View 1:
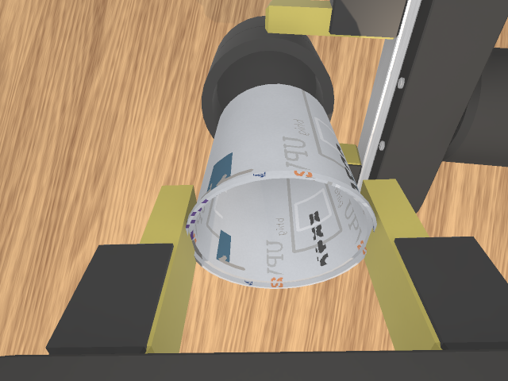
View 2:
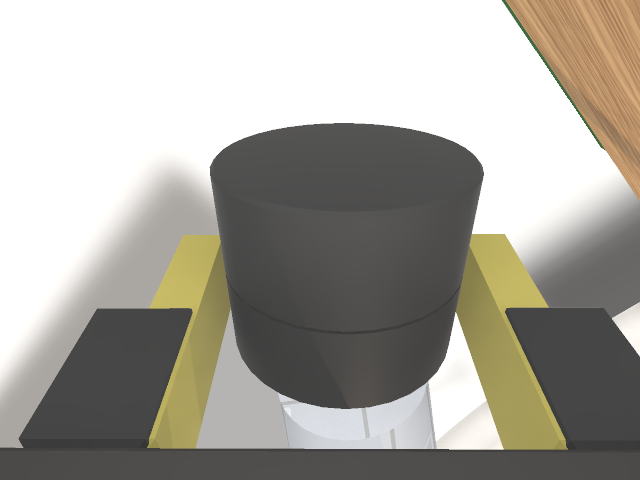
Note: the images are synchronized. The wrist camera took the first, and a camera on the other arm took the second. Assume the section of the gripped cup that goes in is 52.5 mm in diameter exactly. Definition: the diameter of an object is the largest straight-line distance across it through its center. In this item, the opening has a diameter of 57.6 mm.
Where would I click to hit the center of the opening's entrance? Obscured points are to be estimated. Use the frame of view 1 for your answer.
(267, 109)

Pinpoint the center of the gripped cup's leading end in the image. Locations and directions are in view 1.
(272, 135)

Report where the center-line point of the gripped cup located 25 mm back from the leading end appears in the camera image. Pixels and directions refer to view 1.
(275, 171)

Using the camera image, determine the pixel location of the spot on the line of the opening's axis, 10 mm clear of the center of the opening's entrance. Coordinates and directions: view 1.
(268, 117)

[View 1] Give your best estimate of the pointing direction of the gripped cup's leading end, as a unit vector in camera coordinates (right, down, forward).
[0.00, -0.72, 0.70]

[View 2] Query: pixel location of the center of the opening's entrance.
(341, 318)

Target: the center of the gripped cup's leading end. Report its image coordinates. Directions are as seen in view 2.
(350, 370)

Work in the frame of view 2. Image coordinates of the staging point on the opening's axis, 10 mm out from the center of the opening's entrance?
(340, 341)

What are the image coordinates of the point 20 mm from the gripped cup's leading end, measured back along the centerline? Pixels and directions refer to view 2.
(356, 408)

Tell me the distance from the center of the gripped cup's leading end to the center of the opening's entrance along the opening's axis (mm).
22.1

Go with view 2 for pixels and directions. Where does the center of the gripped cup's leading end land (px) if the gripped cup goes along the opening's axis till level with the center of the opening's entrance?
(352, 323)

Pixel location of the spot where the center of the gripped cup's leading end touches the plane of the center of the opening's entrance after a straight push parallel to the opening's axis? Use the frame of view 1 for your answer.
(271, 115)

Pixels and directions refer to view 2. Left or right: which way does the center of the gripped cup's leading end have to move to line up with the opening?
left

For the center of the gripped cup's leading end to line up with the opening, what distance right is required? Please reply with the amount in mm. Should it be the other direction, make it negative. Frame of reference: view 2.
-3.7

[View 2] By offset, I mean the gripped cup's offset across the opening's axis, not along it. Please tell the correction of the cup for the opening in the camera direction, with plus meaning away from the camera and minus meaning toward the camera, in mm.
+1.8 mm

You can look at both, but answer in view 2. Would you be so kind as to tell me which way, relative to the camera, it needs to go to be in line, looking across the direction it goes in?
Away from the camera

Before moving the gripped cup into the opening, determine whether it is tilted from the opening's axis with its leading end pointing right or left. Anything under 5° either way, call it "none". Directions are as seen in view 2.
left

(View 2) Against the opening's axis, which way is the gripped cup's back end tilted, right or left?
right
